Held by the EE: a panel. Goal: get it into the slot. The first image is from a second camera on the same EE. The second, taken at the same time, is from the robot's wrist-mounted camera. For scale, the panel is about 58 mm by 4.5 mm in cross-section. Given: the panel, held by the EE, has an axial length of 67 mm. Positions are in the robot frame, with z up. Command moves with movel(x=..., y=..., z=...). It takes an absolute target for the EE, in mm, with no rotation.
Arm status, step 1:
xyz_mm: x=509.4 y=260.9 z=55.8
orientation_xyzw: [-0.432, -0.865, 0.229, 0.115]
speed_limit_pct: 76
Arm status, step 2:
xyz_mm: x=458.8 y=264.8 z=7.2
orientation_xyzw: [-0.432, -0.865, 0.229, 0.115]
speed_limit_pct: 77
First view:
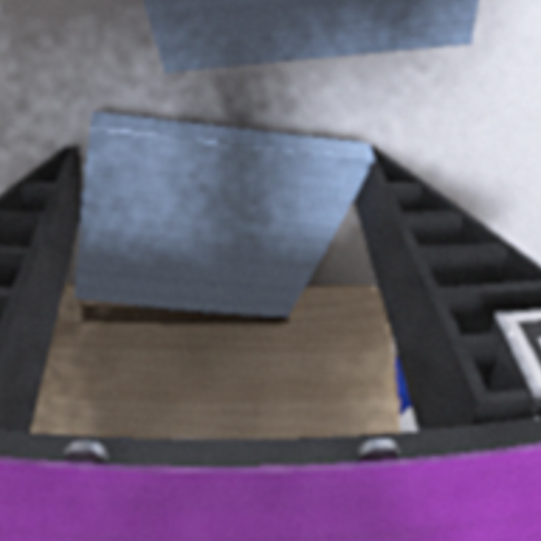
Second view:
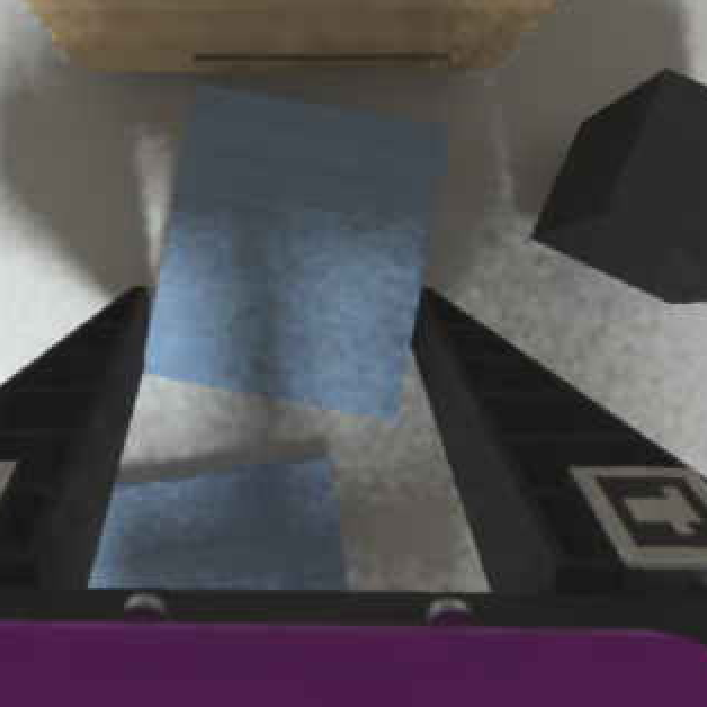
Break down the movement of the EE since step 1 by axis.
x=-50.6 y=3.9 z=-48.6
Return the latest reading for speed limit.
77%
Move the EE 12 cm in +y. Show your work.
Now at x=458.8 y=264.8 z=7.2
Move by x=0.0 y=120.0 z=0.0
x: 458.8 + 0.0 = 458.8
y: 264.8 + 120.0 = 384.8
z: 7.2 + 0.0 = 7.2
=> movel(x=458.8, y=384.8, z=7.2)
